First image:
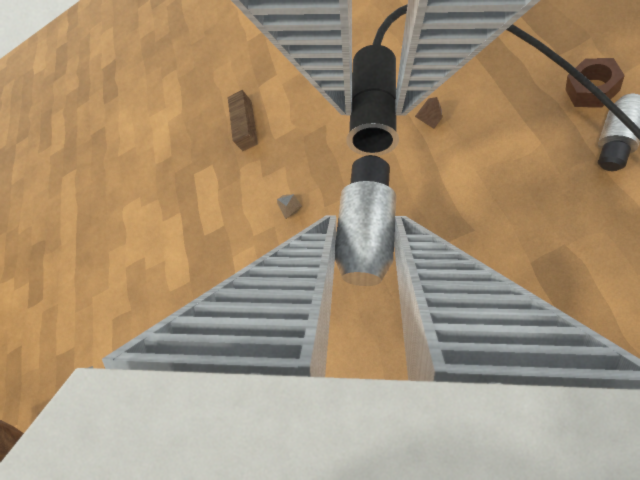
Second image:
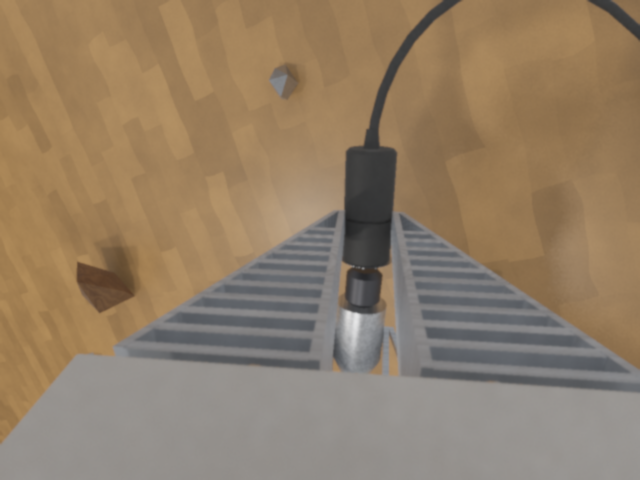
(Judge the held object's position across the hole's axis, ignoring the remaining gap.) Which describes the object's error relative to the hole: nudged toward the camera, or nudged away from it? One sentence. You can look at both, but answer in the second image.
It's nudged away from the camera.

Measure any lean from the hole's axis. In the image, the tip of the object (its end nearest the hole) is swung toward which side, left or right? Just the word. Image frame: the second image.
right

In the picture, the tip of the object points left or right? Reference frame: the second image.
right

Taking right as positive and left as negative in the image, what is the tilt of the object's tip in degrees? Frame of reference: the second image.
3°
